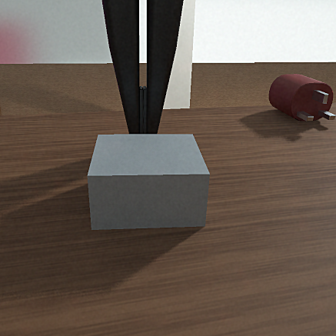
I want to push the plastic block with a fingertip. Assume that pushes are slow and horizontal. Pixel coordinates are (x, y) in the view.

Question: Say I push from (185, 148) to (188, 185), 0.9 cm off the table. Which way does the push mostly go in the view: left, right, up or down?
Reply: down

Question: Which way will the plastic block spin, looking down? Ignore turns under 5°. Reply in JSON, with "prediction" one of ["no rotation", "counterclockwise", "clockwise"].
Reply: {"prediction": "clockwise"}
